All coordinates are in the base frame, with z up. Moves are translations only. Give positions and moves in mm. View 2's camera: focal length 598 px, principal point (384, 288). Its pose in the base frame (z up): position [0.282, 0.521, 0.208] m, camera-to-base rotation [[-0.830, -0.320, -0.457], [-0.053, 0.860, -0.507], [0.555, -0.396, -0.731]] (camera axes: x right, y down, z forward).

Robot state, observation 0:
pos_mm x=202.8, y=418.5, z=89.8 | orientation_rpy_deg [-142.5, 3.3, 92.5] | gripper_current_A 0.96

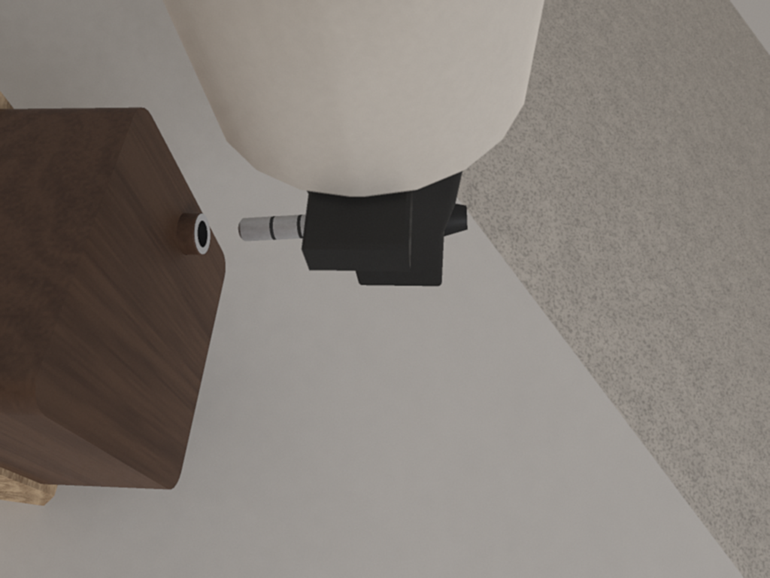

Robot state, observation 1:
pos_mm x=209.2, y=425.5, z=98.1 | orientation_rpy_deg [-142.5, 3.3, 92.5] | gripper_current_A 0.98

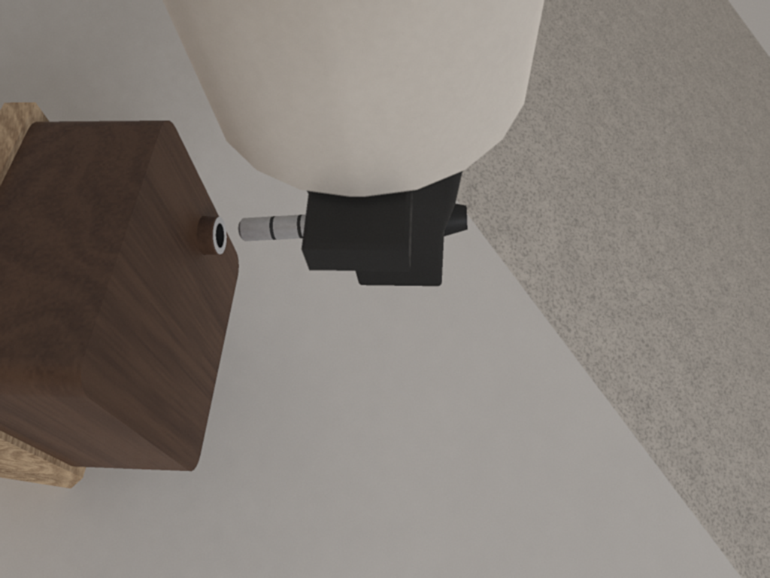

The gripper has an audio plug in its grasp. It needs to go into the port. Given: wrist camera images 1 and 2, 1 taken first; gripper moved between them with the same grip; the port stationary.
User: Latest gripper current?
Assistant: 0.98 A
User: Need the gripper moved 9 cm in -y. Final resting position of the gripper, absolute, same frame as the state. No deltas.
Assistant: x=209.2, y=335.5, z=98.1
